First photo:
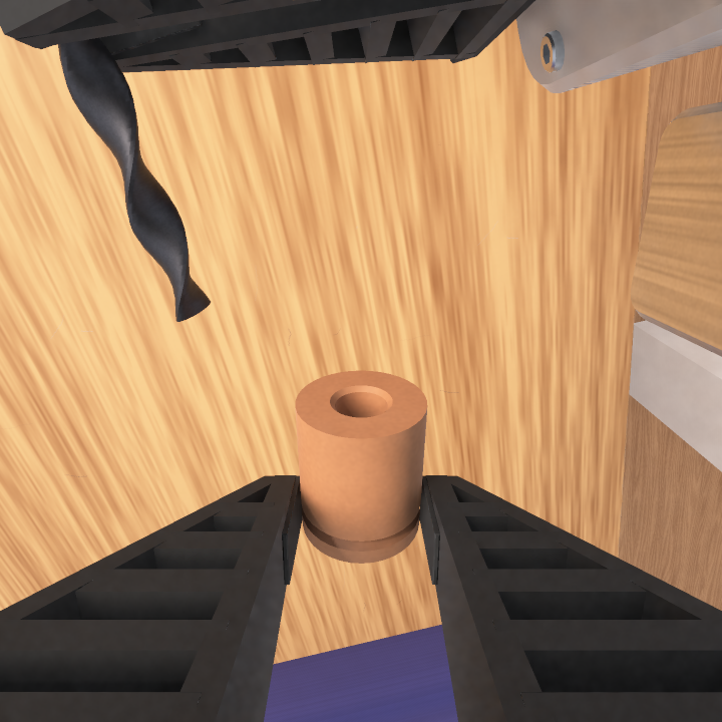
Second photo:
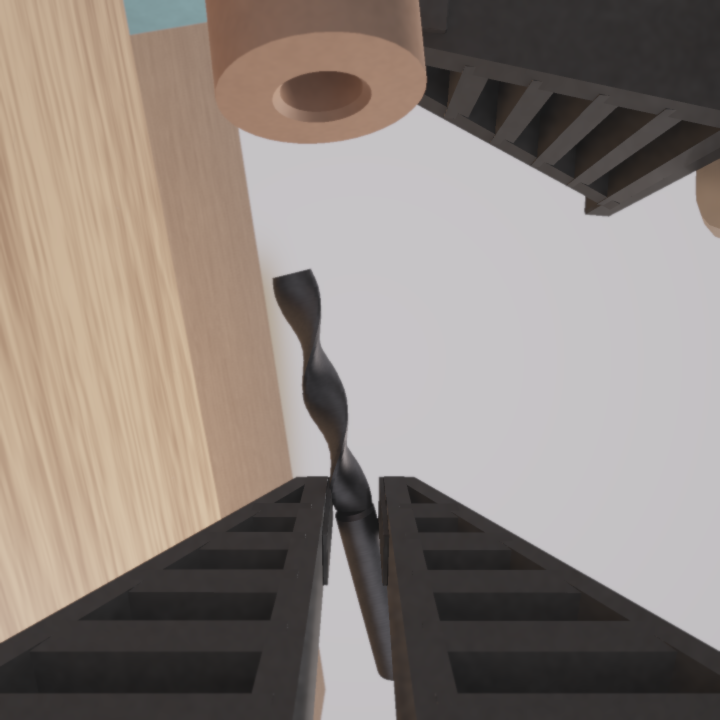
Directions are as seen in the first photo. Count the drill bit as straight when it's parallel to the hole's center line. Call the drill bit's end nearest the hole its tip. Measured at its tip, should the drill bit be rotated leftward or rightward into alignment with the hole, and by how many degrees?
Leftward, 12°
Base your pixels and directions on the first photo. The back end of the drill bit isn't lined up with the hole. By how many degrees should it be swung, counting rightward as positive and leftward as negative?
+12°
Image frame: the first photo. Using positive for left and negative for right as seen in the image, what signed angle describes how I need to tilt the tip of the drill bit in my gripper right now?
12°
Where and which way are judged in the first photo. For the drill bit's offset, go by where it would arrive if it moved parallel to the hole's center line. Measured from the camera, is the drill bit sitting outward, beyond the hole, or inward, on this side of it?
Outward
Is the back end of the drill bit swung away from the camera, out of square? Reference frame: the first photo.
No
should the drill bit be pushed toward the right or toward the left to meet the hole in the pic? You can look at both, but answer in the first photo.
toward the right
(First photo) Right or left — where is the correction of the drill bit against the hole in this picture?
Right
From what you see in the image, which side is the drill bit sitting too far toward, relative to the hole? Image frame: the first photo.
The left
